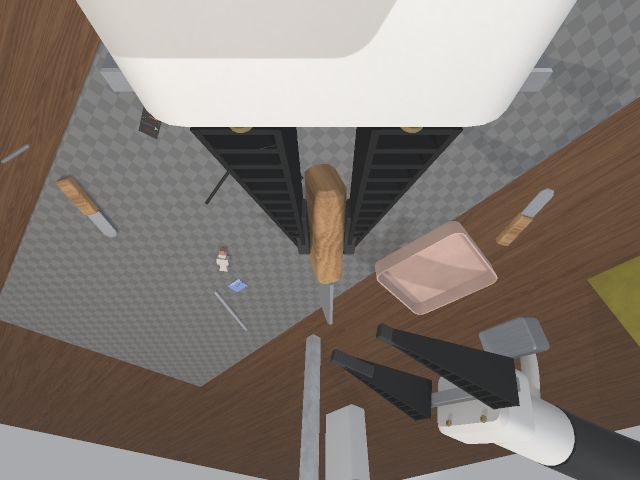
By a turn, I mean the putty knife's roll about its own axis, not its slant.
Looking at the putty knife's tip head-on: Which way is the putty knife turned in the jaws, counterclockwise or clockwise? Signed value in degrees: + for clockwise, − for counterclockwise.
17.6

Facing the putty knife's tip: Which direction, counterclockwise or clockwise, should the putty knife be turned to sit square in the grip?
Counterclockwise
